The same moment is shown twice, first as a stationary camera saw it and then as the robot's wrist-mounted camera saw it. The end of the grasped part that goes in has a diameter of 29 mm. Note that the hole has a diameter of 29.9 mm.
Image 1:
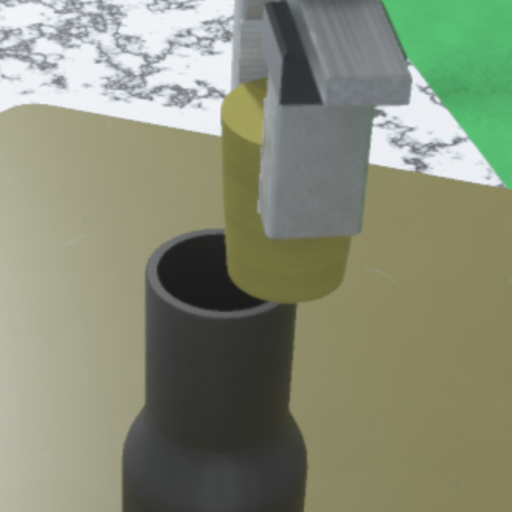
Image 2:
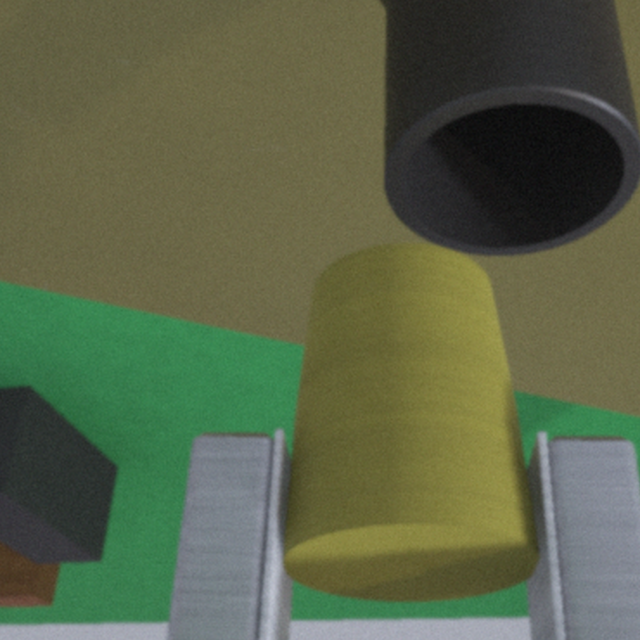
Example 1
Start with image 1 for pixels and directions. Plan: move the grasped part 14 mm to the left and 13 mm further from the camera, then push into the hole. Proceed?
Yes. It's already straight, so go ahead.
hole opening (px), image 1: (222, 271)
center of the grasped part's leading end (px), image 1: (286, 269)
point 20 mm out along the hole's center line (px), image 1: (225, 198)
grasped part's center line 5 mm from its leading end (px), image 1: (287, 250)
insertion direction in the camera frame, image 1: [-0.08, 0.75, 0.65]
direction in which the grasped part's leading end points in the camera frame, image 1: [-0.07, 0.77, 0.63]
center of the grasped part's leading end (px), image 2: (400, 296)
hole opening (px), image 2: (511, 183)
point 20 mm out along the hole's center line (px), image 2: (521, 305)
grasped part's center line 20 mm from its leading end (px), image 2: (405, 424)
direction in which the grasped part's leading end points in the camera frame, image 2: [0.01, -0.84, 0.54]
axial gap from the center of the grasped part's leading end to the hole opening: 11 mm
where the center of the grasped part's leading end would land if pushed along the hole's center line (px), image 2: (400, 235)
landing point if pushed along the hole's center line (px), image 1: (283, 309)

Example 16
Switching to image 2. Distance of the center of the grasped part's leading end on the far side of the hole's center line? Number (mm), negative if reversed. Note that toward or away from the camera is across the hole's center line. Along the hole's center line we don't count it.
10

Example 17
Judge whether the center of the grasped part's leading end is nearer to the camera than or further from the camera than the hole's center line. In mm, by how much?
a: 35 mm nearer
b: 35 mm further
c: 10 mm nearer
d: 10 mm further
d
